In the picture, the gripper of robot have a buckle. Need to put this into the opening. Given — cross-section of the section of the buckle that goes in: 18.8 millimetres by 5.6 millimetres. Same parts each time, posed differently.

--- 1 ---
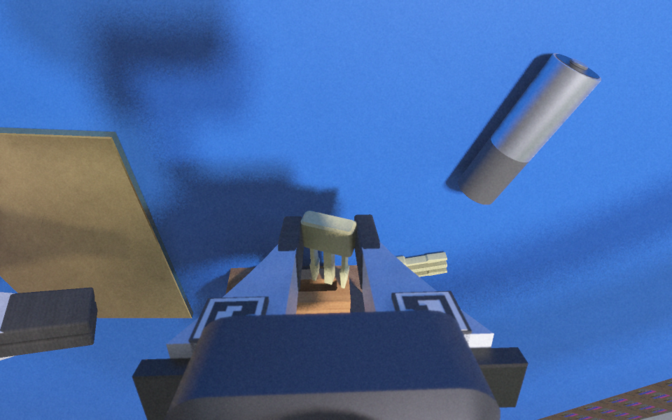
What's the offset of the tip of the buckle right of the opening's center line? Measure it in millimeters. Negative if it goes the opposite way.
6.6
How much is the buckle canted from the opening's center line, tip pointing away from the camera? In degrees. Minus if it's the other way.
1
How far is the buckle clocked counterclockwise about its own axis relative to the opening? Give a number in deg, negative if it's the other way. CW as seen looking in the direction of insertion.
-19
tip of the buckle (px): [329, 279]
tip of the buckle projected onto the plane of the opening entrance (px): [329, 281]
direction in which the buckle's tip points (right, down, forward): [0.00, 0.69, 0.72]

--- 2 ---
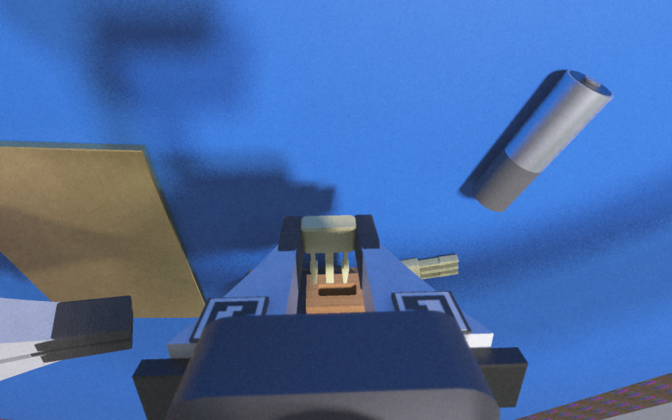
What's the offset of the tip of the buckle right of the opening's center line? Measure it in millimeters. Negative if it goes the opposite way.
-3.8
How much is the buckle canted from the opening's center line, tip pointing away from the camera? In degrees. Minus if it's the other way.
1
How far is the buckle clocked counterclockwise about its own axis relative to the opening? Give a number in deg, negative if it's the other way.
0
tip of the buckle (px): [329, 278]
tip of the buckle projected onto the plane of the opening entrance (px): [330, 289]
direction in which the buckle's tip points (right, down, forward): [0.00, 0.68, 0.74]

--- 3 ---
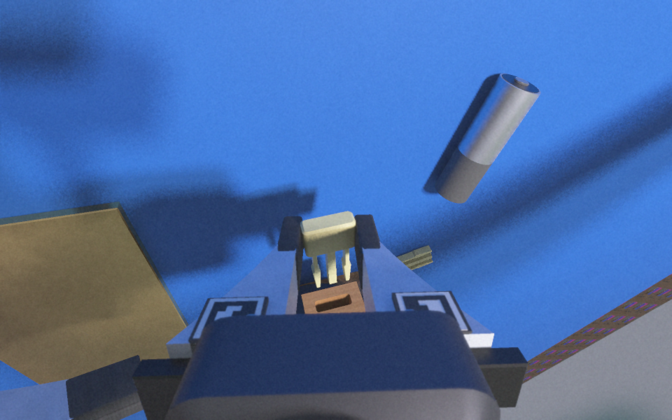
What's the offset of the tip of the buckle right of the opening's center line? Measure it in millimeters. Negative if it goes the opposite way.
0.2
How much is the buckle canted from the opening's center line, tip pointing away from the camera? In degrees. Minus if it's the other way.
0
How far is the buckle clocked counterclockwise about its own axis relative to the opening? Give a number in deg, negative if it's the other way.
0
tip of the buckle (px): [331, 279]
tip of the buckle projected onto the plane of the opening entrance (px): [333, 303]
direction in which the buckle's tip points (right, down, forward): [0.03, 0.68, 0.73]
